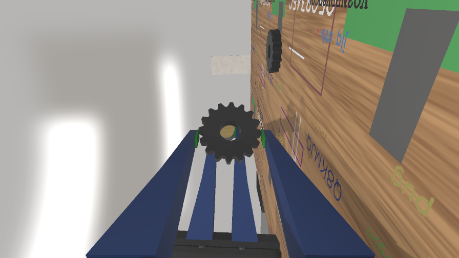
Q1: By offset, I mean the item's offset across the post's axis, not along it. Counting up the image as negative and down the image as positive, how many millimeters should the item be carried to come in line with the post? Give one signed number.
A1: -5.0 mm
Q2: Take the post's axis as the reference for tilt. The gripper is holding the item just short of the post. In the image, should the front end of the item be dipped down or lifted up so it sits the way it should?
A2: up
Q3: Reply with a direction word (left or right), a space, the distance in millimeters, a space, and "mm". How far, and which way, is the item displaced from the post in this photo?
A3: right 2.9 mm
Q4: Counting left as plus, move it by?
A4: 2.9 mm
